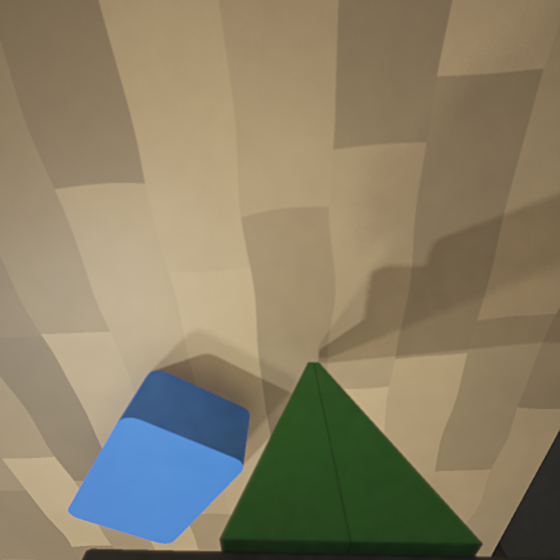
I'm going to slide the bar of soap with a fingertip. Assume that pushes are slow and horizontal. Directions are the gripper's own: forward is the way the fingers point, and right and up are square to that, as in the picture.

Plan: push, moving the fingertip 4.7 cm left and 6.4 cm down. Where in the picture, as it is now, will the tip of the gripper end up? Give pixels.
[216, 460]

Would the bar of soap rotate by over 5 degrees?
Yes.
